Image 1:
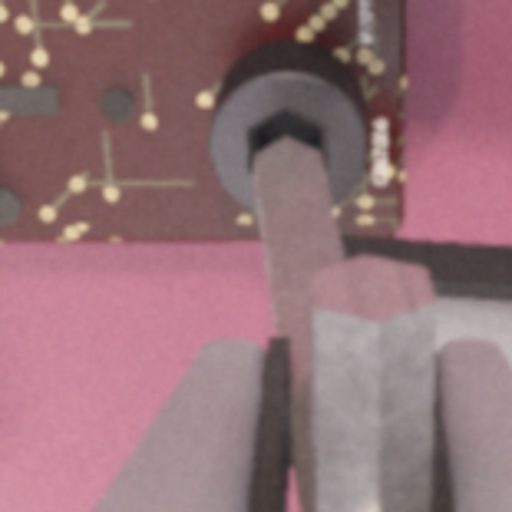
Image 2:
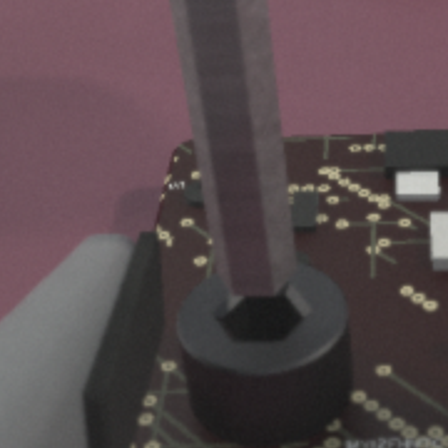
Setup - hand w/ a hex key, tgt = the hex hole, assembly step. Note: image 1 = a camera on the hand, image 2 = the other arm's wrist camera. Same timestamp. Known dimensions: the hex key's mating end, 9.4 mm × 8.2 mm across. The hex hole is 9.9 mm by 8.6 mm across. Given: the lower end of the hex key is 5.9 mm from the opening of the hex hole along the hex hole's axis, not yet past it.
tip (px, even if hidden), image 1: (287, 169)
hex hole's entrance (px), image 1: (288, 149)
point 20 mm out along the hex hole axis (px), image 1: (282, 220)
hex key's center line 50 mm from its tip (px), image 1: (326, 386)
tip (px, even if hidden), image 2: (257, 273)
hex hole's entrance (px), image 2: (262, 311)
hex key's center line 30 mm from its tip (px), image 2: (227, 64)
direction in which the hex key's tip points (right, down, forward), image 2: [0.05, 0.73, 0.68]
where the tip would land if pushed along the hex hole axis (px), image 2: (261, 312)
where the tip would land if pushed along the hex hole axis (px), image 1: (288, 150)
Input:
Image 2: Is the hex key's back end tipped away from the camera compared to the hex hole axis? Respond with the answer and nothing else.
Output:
no
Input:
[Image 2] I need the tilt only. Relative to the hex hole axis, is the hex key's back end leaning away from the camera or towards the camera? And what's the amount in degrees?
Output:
towards, 6°
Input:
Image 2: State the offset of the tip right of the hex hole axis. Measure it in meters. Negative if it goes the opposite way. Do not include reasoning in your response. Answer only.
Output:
0.000
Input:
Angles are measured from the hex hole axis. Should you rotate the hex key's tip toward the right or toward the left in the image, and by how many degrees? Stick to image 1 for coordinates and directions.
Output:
Toward the right, 6°
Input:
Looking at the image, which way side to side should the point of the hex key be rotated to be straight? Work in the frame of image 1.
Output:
Right
